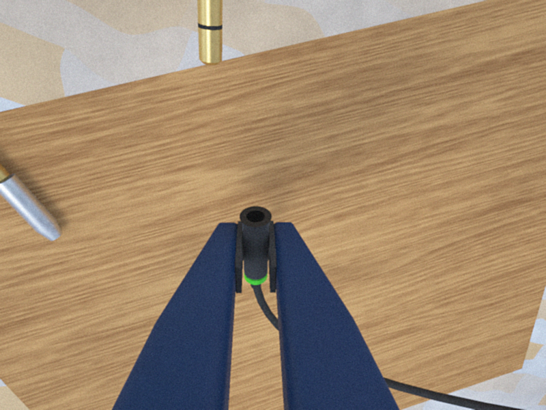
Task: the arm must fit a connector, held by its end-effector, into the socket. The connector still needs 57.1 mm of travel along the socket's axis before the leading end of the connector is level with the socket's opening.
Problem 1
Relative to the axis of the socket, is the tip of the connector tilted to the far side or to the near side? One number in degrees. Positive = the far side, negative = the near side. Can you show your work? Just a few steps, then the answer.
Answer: If it were straight, the connector would be seen about 73° from end-on
It's seen about 73° from end-on
Its tail end leans 73 - 73 = 0°
Answer: 0
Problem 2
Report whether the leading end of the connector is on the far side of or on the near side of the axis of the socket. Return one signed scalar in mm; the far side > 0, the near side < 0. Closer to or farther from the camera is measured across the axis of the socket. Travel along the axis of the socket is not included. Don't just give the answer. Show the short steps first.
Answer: Tip at (210, 62), socket at (255, 216)
Gap along the axis ≈ 57.1 mm
Pushed straight in, it lands at (223, 218)
Its miss has a component of 1.1 px to the near side
Scale that way ≈ 1.71 px/mm
Offset = 1.1 / 1.71 = 0.6 mm
Answer: -0.6
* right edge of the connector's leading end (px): (218, 63)
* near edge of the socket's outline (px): (256, 222)
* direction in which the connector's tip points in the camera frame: [-0.10, 0.79, 0.61]
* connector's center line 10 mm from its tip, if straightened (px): (207, 23)
